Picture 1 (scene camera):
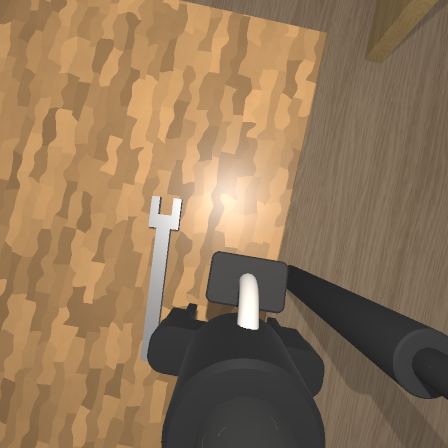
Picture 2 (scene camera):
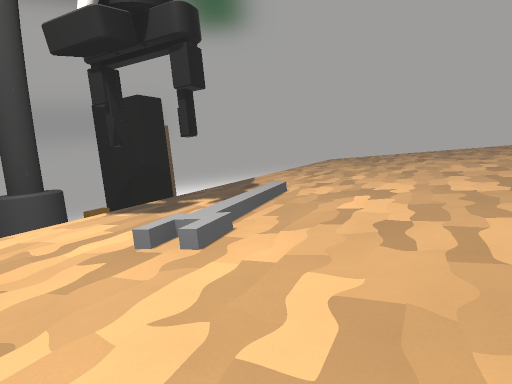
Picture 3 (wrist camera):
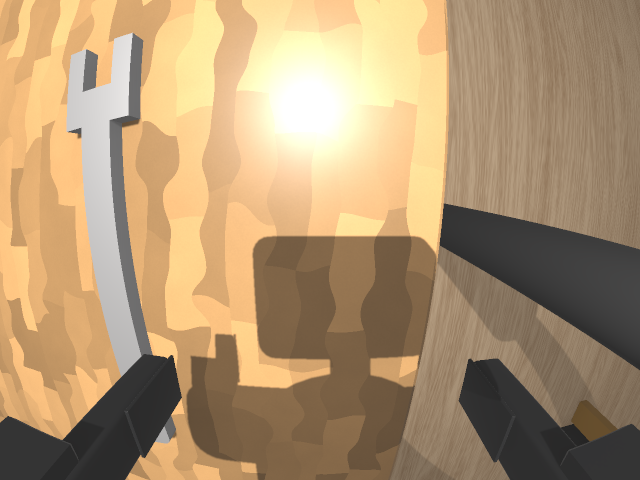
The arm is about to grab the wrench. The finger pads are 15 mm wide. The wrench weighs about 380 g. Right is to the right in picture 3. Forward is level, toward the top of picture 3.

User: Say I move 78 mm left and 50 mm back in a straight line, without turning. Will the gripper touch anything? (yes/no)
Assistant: no
